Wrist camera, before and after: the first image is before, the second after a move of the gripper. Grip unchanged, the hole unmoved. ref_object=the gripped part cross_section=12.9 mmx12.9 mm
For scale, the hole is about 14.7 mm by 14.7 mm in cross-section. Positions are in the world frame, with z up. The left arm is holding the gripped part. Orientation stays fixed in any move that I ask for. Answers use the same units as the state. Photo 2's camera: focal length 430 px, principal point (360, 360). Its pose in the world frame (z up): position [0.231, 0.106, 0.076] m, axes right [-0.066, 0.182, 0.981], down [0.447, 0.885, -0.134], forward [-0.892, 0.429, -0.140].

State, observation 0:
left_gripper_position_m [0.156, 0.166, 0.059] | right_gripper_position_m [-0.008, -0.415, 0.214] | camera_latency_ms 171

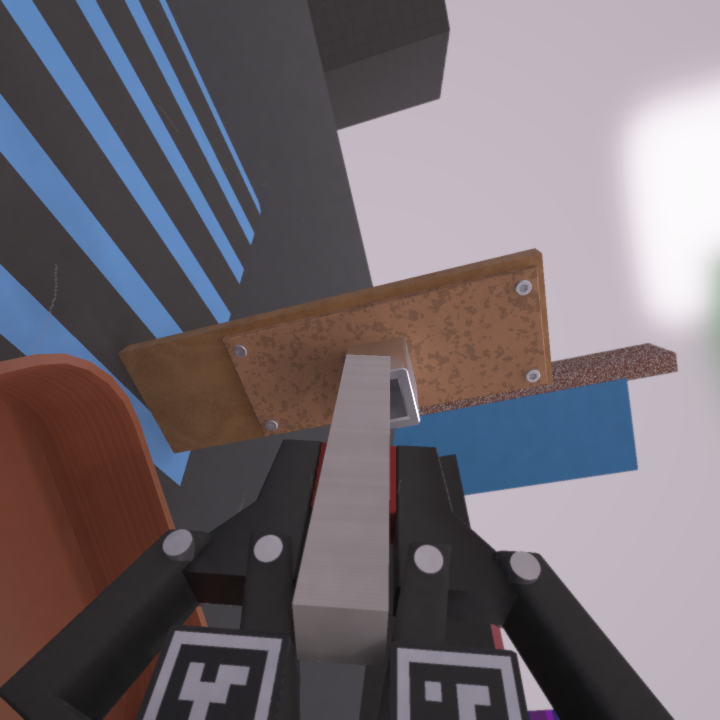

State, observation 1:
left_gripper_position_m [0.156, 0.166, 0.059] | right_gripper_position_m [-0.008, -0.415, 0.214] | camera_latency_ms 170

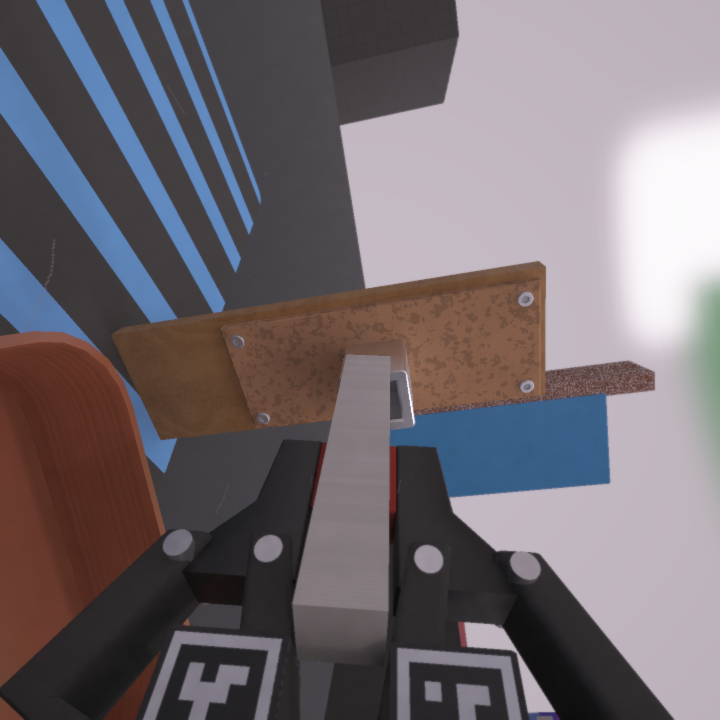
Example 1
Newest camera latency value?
170 ms

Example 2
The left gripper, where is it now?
[0.156, 0.166, 0.059]
